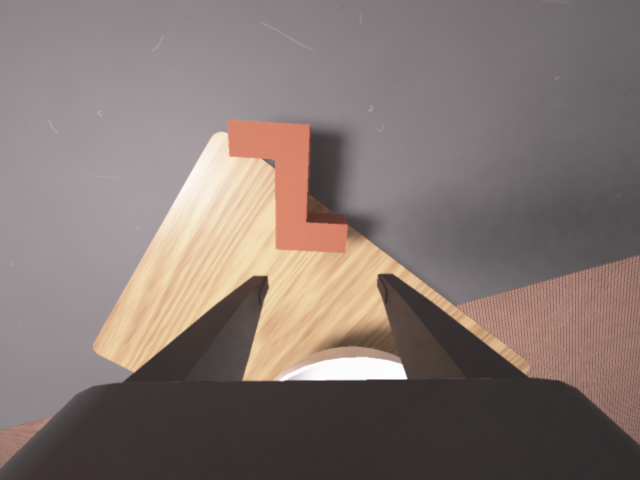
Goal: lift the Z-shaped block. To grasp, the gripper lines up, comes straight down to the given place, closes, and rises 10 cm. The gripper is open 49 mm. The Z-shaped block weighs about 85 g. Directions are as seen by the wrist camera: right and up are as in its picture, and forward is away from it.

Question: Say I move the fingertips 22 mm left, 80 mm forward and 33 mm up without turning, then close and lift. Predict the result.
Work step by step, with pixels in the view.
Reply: Open fingertips: [262, 221] and [324, 220]
Their height above the table: 9 mm
Way in: a finger hits the Z-shaped block at [325, 224].
Answer: A finger hits the Z-shaped block on the way in.
